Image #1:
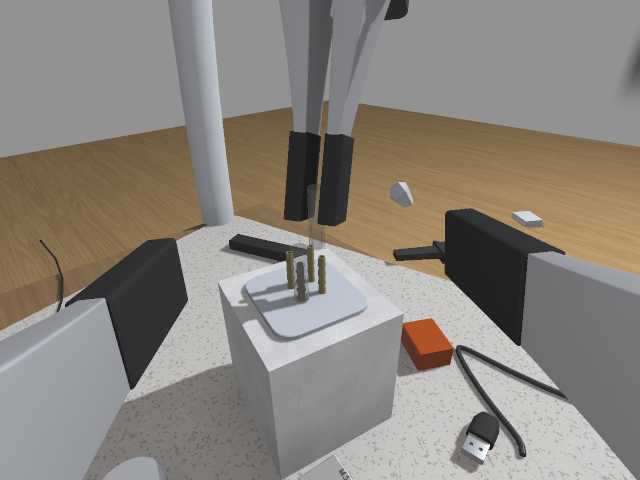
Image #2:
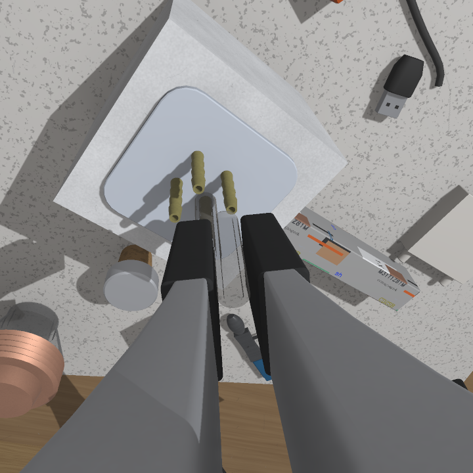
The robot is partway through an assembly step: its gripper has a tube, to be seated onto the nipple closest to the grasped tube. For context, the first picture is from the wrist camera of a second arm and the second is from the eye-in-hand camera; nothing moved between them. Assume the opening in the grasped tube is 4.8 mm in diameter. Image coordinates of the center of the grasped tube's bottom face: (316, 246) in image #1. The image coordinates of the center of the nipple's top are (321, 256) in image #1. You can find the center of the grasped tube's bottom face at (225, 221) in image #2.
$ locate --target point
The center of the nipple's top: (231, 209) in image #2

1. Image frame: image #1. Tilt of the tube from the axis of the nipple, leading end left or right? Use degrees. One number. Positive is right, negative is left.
0

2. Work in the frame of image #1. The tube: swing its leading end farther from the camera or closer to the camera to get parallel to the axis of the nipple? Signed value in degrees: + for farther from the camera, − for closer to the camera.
0

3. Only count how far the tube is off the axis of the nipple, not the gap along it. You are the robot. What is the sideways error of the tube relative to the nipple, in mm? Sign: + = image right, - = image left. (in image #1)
-2.4 mm
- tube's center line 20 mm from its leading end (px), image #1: (315, 210)
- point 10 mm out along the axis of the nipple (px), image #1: (321, 239)
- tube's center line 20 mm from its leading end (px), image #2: (230, 264)
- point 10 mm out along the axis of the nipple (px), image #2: (234, 228)
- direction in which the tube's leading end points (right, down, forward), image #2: [-0.08, -0.58, 0.81]
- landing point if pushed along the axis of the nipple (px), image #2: (223, 210)
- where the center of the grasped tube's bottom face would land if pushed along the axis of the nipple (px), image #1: (317, 256)
